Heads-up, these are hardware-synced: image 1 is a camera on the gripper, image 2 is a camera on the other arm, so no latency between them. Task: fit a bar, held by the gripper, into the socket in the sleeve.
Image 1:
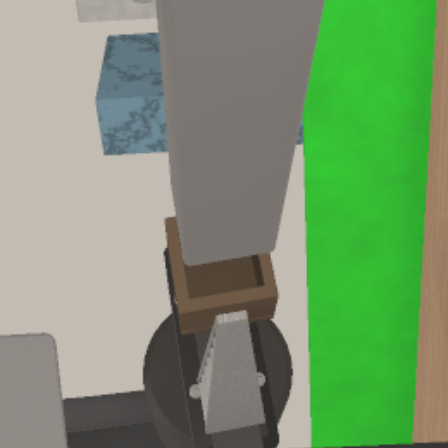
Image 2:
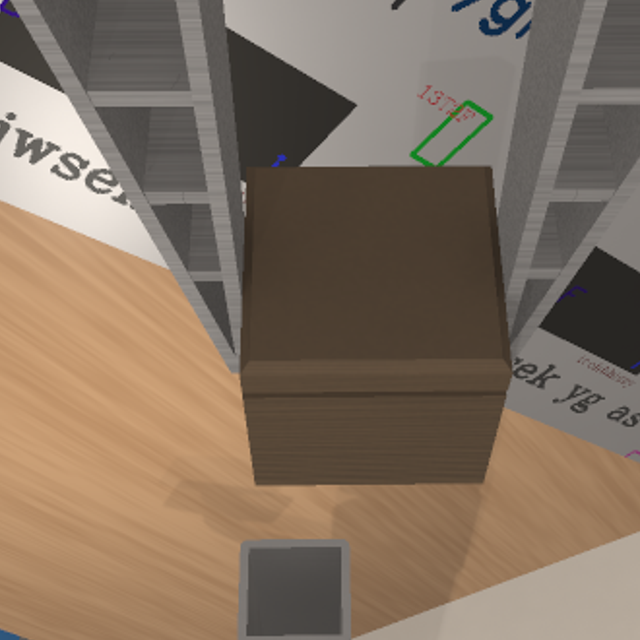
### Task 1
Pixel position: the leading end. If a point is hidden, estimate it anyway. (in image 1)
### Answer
[222, 214]
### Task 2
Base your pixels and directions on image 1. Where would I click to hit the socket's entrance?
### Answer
[220, 255]
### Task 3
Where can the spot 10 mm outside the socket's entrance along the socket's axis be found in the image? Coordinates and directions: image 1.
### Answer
[220, 244]
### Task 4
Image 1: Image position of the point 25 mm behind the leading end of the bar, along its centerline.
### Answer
[224, 170]
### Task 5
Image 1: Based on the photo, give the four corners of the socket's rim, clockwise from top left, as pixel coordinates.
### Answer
[177, 226], [250, 214], [264, 285], [189, 299]
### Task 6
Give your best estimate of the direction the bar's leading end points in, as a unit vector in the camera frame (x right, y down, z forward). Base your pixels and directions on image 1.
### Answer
[-0.03, 0.48, 0.88]
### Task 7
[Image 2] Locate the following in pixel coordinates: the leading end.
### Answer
[294, 590]
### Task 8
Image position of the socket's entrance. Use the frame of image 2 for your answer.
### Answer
[366, 389]
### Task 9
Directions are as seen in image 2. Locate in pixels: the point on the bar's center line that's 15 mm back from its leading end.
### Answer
[297, 618]
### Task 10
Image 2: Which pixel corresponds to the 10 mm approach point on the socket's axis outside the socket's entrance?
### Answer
[364, 427]
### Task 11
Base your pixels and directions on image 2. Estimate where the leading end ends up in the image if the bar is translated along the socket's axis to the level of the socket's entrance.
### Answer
[278, 405]
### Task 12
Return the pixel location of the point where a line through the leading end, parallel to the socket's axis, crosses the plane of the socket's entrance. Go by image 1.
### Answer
[219, 296]
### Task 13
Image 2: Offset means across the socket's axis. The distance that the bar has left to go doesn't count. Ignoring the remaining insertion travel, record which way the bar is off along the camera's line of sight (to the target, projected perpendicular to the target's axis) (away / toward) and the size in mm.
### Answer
Toward, 2.2 mm
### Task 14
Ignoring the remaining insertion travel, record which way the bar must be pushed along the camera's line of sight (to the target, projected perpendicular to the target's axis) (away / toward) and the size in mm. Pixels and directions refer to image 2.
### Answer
Away, 2.2 mm
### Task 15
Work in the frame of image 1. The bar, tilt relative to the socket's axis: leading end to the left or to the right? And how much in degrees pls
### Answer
0.1° left
